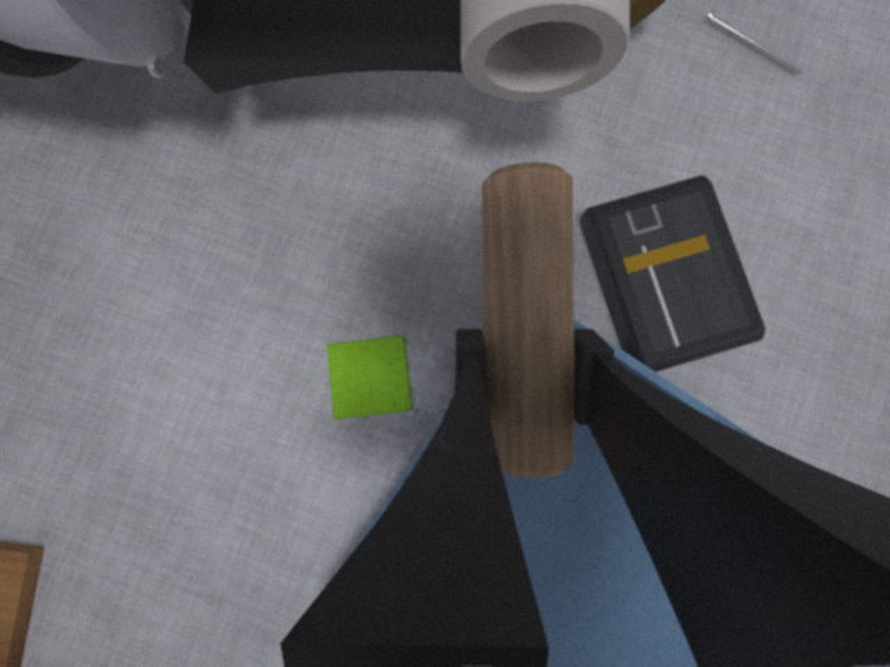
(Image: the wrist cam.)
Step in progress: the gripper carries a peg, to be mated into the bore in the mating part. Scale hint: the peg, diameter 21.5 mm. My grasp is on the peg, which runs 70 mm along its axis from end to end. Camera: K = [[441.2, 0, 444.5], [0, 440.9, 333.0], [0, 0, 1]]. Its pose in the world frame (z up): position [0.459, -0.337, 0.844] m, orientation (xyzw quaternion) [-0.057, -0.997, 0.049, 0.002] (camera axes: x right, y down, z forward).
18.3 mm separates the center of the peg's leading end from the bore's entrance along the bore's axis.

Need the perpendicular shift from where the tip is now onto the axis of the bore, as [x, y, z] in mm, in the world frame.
[-0.2, 1.8, 15.0]

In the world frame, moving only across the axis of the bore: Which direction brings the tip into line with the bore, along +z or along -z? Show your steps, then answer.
Move right ≈ 3.4 mm, along [-0.97, 0.13, 0.19]
Move farther from the camera ≈ -14.7 mm, along [-0.21, -0.09, -0.97]
z: 3.4 × 0.19 + -14.7 × -0.97 = 14.9 mm
=> +z

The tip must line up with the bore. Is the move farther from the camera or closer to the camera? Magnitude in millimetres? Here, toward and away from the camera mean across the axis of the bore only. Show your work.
Tip at (526, 175), bore at (541, 61)
Gap along the axis ≈ 18.3 mm
Pushed straight in, it lands at (526, 99)
Its miss has a component of 35.8 px farther from the camera
Scale that way ≈ 2.44 px/mm
Offset = 35.8 / 2.44 = 14.7 mm
=> 14.7 mm closer

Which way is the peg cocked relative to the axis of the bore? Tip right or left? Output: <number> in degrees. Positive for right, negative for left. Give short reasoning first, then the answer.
Tip at (526, 175)
50 mm back along its center line: (528, 383)
If it were straight, that would be at (526, 383)
The difference has a component of 1.6 px right
At about 4.2 px/mm, that's 1.6 / 4.2 = 0.4 mm
Its tail end leans asin(0.4 / 50) = 0° that way
=> 0

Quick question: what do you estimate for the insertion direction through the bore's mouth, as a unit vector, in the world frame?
[-0.11, -0.99, 0.12]

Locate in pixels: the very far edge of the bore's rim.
(540, 91)

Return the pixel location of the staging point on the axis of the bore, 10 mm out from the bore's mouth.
(541, 110)

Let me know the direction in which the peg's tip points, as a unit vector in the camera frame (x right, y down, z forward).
[-0.01, -1.00, -0.02]
